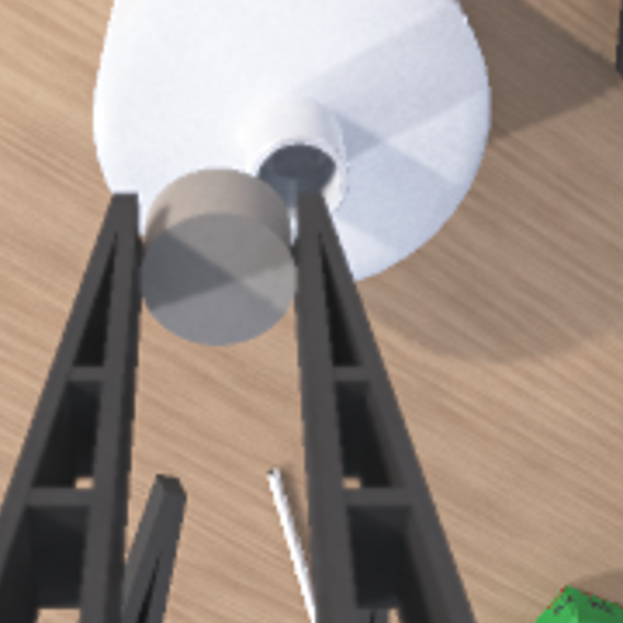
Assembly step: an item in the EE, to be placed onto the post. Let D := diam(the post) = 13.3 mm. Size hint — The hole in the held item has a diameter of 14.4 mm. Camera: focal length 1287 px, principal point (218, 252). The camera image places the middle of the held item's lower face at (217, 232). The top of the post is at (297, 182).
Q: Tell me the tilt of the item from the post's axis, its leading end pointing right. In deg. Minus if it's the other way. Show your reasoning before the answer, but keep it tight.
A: Leading end at (217, 232)
10 mm back along its center line: (218, 275)
If it were straight, that would be at (217, 275)
The difference has a component of 0.2 px right
At about 8.66 px/mm, that's 0.2 / 8.66 = 0.0 mm
Its rear end leans asin(0.0 / 10) = 0° that way
Answer: 0
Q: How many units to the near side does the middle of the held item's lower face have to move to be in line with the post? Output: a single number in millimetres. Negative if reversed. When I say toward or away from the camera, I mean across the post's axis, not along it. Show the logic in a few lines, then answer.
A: Leading end at (217, 232), post at (297, 182)
Gap along the axis ≈ 11.0 mm
Pushed straight on, it lands at (217, 190)
Its miss has a component of 3.2 px to the far side
Scale that way ≈ 6.86 px/mm
Offset = 3.2 / 6.86 = 0.5 mm
Answer: 0.5
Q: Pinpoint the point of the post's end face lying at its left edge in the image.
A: (246, 185)
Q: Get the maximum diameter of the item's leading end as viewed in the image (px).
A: 147 px
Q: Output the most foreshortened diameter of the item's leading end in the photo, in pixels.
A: 127 px
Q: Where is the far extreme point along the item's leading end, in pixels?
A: (222, 294)
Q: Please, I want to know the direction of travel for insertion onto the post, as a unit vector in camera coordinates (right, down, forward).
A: [0.00, -0.51, 0.86]
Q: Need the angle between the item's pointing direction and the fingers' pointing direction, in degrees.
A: 9°
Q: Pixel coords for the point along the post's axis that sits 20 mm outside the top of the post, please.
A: (307, 262)
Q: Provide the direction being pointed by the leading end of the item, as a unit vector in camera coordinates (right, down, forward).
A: [0.00, -0.52, 0.86]
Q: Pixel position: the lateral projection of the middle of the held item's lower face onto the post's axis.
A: (302, 224)
